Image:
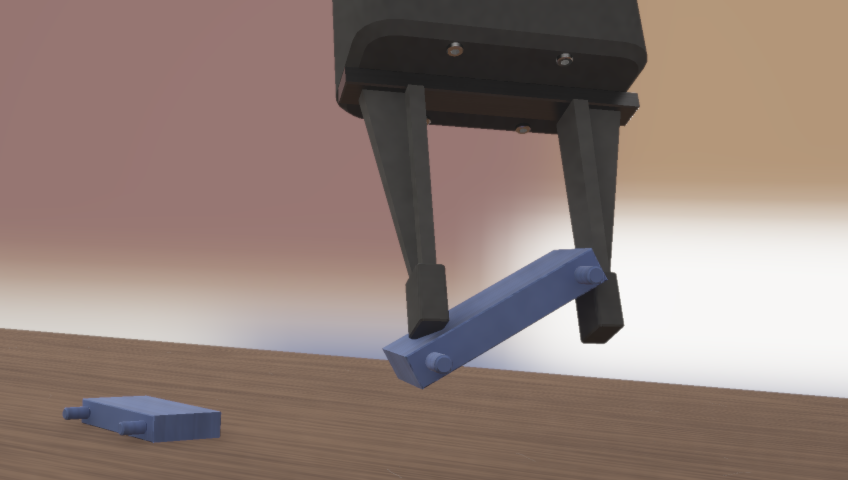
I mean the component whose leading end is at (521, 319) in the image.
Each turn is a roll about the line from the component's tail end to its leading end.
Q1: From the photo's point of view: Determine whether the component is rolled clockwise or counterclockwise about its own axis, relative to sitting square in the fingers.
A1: Counterclockwise
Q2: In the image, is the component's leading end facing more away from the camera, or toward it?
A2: Toward
